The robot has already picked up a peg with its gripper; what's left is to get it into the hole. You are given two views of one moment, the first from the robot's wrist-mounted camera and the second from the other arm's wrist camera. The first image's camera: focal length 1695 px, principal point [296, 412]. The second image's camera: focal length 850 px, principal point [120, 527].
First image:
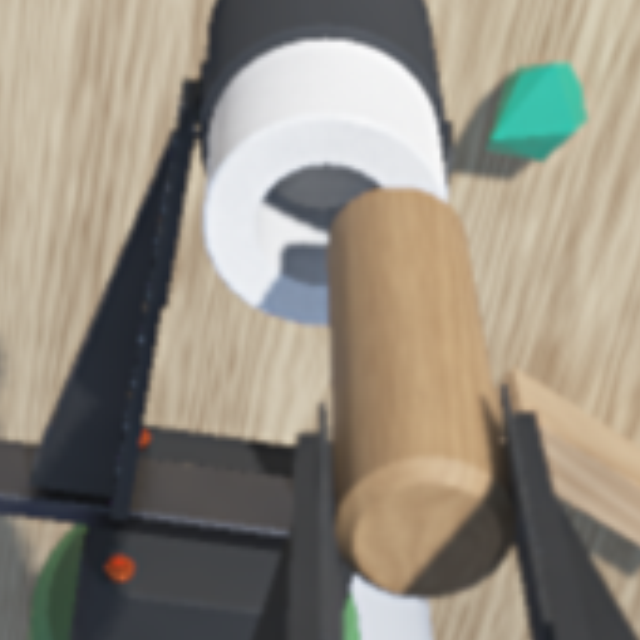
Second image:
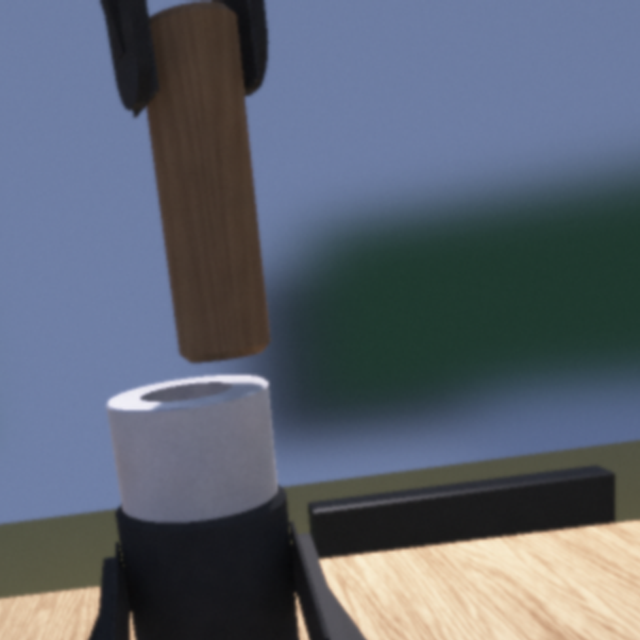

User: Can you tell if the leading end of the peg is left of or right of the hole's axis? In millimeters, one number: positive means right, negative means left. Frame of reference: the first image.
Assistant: 8.2
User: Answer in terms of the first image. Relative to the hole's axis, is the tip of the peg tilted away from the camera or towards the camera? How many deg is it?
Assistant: away, 3 degrees
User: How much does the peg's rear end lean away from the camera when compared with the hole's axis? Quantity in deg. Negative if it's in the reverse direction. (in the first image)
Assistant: -3
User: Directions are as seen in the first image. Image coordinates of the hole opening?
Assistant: [325, 226]
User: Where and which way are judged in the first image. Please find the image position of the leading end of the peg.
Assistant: [396, 242]
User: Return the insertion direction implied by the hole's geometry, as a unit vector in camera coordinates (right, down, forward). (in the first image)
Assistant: [0.00, -0.61, 0.80]
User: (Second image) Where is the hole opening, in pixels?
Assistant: [186, 391]
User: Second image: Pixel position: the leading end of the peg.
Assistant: [225, 356]
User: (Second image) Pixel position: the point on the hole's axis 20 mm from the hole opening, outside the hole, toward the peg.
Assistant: [172, 278]
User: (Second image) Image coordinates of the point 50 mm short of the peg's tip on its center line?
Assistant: [189, 55]
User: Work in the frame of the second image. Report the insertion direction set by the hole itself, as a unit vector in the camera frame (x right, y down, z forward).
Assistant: [0.15, 0.94, 0.31]
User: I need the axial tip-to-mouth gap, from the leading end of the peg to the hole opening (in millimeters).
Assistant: 5.0 mm
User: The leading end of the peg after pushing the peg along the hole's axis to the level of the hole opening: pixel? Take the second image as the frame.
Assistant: [228, 383]
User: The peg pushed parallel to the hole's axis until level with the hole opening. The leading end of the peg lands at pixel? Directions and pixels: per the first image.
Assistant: [394, 220]
